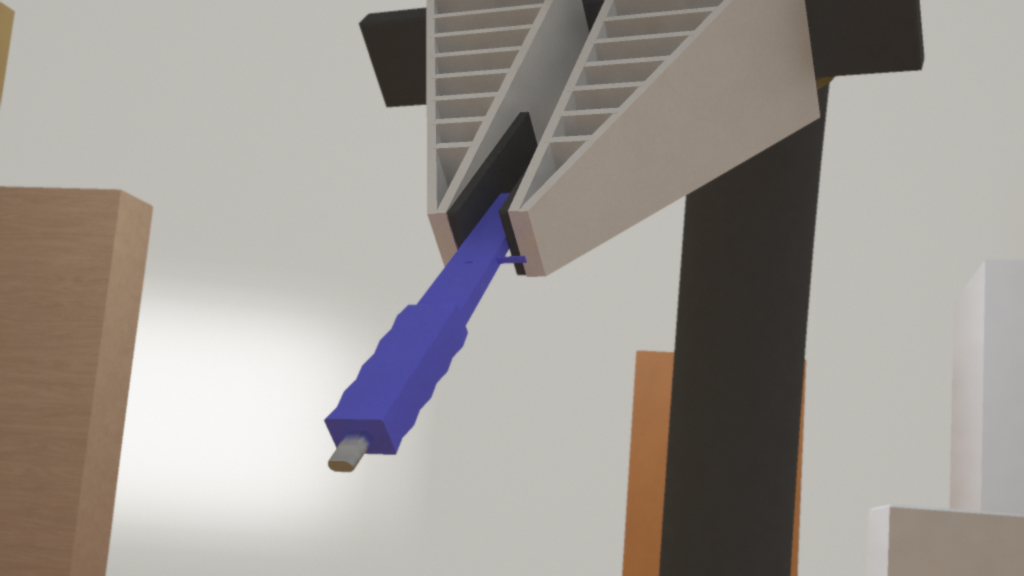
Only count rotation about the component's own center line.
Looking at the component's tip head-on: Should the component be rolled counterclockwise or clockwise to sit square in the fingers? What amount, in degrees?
Clockwise, 2°
